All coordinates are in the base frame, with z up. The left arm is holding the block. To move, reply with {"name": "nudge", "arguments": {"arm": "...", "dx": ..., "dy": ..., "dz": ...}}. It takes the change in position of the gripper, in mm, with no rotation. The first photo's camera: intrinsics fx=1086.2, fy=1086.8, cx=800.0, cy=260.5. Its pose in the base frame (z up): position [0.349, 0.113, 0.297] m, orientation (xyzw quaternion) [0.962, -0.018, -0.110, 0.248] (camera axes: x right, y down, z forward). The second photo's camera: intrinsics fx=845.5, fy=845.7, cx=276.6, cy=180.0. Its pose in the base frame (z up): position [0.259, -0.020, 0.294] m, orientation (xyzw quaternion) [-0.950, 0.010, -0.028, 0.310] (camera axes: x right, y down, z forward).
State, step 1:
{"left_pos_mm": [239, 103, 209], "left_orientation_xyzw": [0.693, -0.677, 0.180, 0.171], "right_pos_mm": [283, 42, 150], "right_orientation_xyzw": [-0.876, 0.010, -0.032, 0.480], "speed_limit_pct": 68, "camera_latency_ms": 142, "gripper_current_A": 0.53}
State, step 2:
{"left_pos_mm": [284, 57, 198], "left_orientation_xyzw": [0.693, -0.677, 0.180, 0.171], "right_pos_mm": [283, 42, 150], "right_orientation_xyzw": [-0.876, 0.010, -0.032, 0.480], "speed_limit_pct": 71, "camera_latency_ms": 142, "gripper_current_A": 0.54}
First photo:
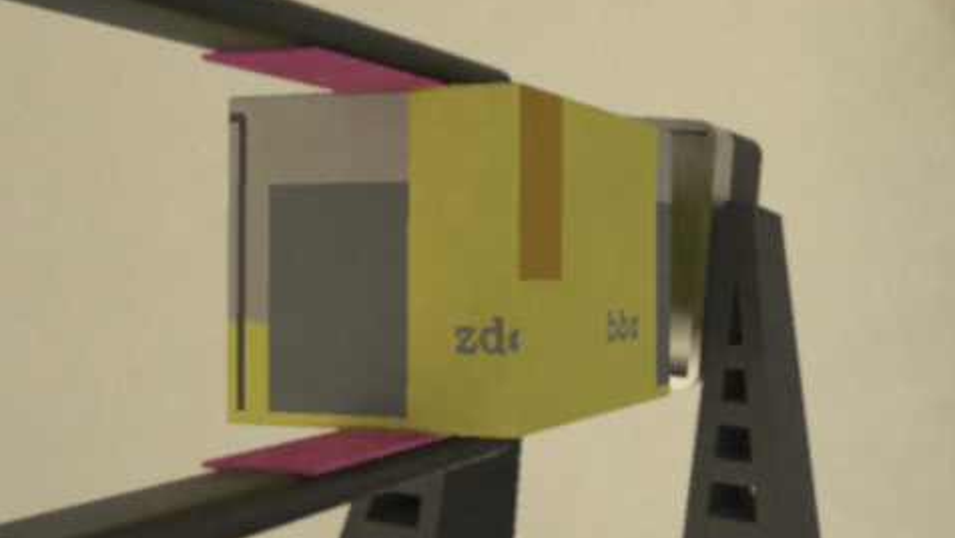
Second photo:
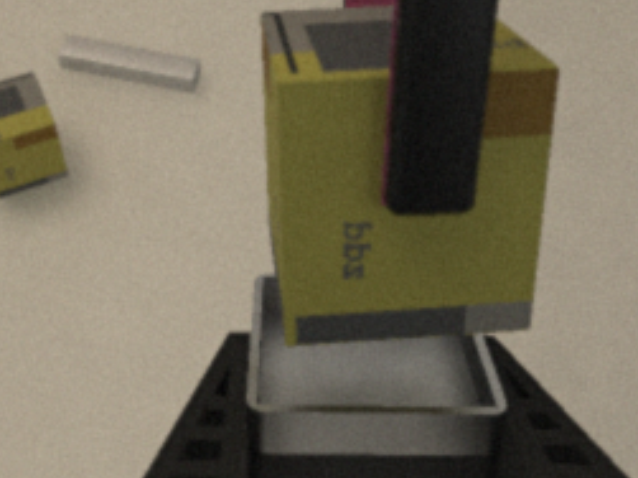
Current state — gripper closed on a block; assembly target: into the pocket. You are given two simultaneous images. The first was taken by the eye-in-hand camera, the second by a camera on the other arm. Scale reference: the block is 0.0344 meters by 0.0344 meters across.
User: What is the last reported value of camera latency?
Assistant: 142 ms

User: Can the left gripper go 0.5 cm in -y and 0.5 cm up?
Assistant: {"name": "nudge", "arguments": {"arm": "left", "dx": 0, "dy": -5, "dz": 5}}

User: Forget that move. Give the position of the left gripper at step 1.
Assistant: [239, 103, 209]

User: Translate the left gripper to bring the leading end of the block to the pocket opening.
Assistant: {"name": "nudge", "arguments": {"arm": "left", "dx": -2, "dy": -4, "dz": -13}}
